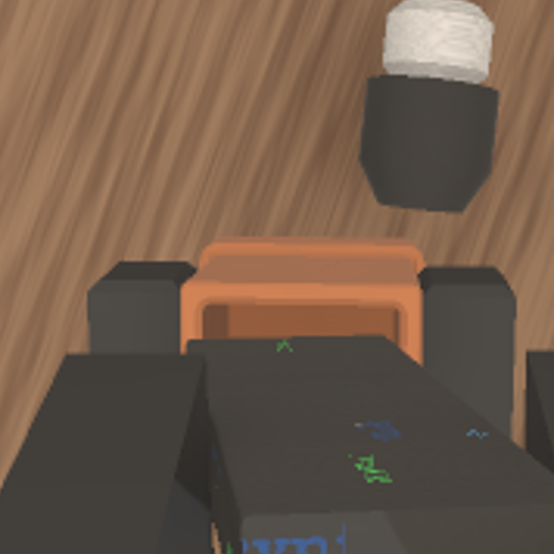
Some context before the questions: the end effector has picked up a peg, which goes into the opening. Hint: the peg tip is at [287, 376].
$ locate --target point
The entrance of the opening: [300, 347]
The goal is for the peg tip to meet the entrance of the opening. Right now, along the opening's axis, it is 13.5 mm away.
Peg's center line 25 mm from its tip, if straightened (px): [275, 417]
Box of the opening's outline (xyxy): [201, 304, 400, 391]
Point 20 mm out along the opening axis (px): [293, 373]
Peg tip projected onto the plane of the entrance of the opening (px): [292, 358]
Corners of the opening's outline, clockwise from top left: [201, 304], [400, 307], [399, 391], [201, 388]

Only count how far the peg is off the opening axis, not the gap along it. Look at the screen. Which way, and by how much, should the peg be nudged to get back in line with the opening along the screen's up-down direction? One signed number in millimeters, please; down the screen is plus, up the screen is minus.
-1 mm
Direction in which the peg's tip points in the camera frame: [-0.14, -0.17, 0.97]

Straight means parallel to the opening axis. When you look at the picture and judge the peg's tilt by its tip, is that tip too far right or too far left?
The tip is too far left.
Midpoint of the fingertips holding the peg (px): [366, 466]
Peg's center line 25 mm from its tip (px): [314, 416]
